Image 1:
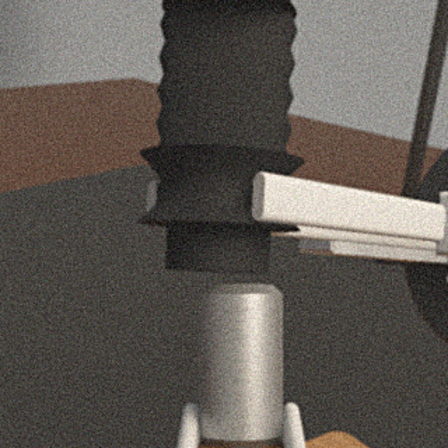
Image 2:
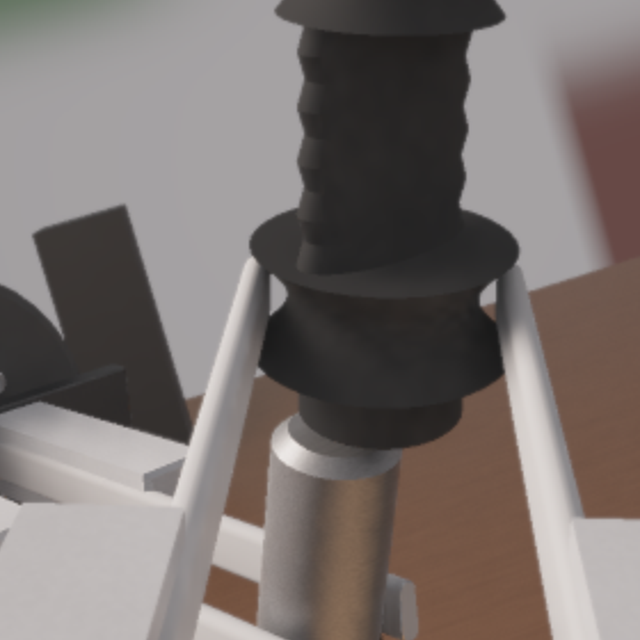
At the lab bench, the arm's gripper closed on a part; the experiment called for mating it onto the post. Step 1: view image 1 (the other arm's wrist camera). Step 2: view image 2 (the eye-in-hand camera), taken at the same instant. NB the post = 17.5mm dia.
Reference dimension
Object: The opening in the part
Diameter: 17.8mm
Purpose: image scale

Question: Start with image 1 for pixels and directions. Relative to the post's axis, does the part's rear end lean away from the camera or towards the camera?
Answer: towards

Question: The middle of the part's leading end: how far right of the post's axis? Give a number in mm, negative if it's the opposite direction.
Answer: -5.0

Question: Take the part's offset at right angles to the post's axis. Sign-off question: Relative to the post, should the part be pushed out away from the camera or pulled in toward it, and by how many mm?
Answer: In toward the camera, 2.6 mm

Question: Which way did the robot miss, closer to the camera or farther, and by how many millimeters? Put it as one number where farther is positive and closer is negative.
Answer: +2.6 mm
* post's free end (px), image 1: (240, 285)
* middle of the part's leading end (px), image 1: (216, 272)
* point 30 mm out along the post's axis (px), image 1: (240, 140)
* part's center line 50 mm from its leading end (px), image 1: (228, 28)
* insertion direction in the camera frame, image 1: [0.00, 1.00, 0.03]
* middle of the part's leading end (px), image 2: (380, 407)
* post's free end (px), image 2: (338, 430)
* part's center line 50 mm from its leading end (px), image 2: (389, 40)
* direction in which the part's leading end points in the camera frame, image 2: [-0.02, 0.95, 0.30]
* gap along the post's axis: 2.9 mm
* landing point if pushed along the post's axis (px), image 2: (378, 426)
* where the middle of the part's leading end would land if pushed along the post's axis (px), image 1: (216, 285)
